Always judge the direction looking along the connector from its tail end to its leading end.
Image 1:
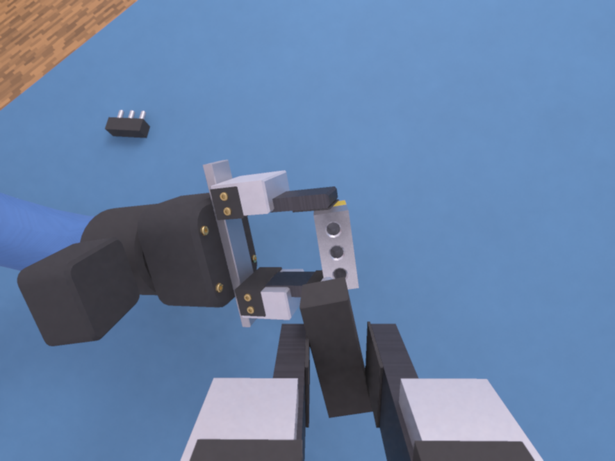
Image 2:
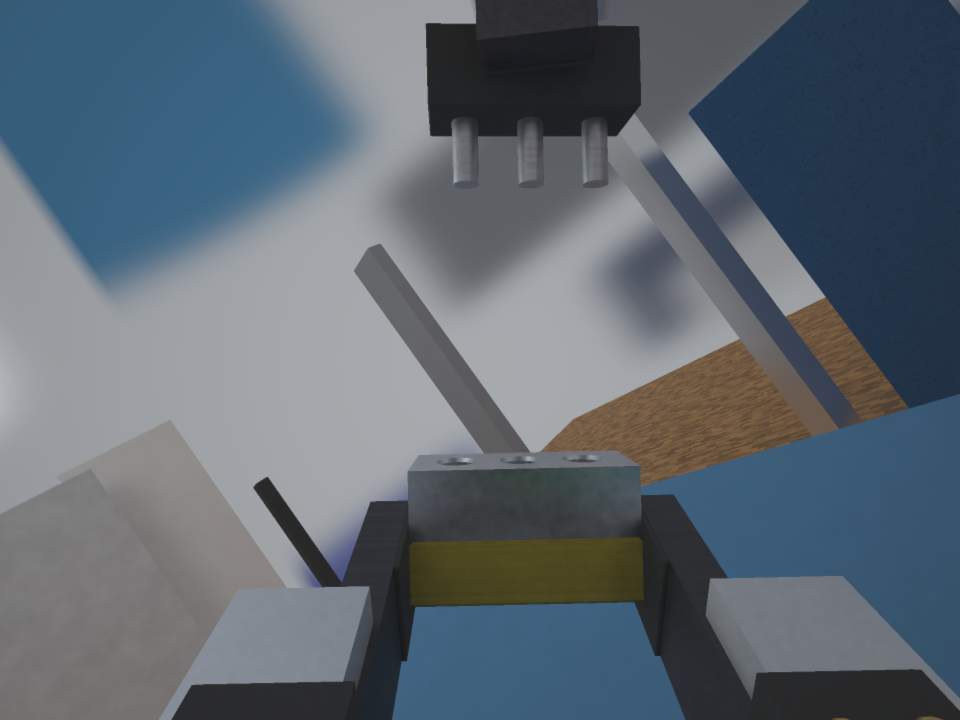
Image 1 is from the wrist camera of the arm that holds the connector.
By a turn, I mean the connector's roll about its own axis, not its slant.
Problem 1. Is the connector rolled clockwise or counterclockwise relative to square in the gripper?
Counterclockwise

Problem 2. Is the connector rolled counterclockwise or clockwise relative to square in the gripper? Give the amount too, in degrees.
Counterclockwise, 12 deg
